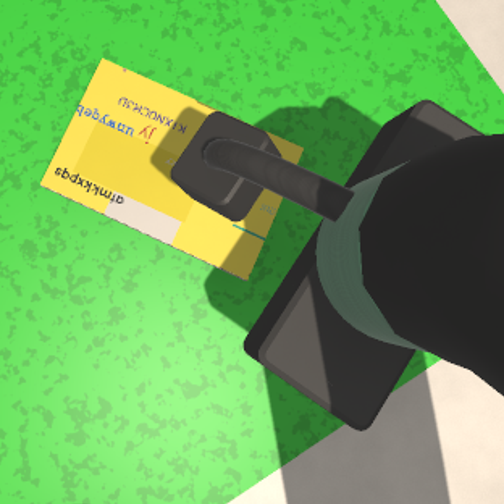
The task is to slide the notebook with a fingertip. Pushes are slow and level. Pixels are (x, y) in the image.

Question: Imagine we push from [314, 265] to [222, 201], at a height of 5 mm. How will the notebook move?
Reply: It slides along with almost no turn.
